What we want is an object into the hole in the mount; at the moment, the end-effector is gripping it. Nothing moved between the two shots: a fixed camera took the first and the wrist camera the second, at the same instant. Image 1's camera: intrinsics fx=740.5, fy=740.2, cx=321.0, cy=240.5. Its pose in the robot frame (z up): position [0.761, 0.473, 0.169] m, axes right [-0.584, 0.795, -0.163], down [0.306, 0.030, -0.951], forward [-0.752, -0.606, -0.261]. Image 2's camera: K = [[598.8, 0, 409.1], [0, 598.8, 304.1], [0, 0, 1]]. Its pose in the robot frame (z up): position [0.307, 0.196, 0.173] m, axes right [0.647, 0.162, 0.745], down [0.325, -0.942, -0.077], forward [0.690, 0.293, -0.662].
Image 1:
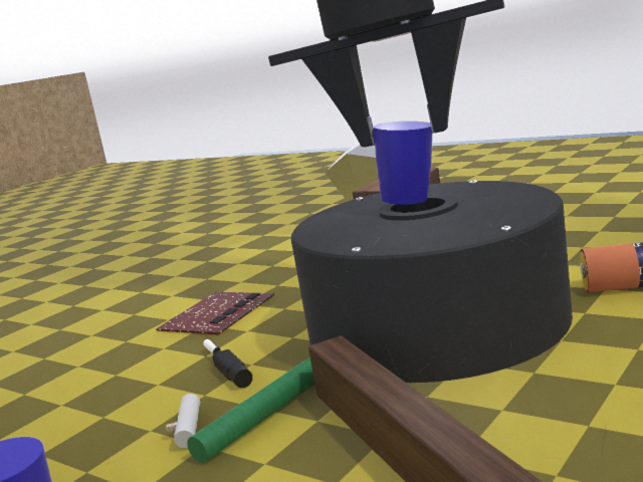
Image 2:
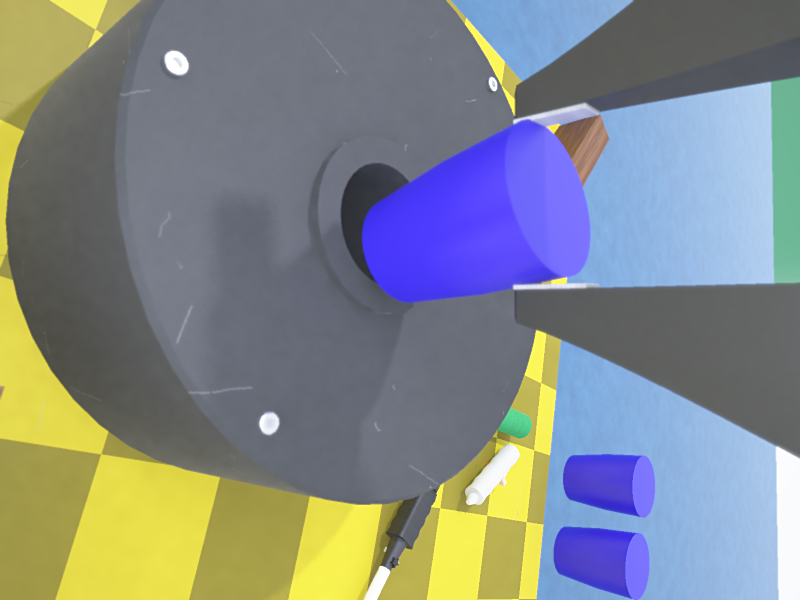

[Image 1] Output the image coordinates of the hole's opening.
[417, 205]
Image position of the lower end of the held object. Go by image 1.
[404, 198]
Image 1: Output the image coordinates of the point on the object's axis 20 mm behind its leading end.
[403, 164]
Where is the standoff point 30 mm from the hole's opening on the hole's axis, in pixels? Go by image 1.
[410, 153]
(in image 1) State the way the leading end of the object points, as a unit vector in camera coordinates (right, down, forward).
[0.05, 0.95, 0.30]
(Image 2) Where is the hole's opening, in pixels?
[387, 224]
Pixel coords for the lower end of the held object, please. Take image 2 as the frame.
[401, 250]
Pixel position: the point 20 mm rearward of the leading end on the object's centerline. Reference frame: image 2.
[464, 228]
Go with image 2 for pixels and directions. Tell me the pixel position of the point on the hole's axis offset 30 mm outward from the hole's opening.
[484, 202]
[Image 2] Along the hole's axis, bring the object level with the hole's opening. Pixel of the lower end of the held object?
[388, 253]
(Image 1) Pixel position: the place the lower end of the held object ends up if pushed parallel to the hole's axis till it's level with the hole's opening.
[405, 206]
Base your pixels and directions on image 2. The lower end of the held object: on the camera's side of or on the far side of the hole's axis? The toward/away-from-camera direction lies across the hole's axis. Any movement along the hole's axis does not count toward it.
Camera's side
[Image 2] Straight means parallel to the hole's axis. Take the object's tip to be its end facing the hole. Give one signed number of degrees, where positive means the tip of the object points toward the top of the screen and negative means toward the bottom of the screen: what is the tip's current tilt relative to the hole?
-7
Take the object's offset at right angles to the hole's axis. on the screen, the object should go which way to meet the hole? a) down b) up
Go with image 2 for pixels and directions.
b
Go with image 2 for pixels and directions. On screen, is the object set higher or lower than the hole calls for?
lower
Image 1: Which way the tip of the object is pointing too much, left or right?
It points too much to the left.
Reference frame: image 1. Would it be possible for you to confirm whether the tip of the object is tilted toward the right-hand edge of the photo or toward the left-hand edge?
It is tilted toward the left-hand edge.
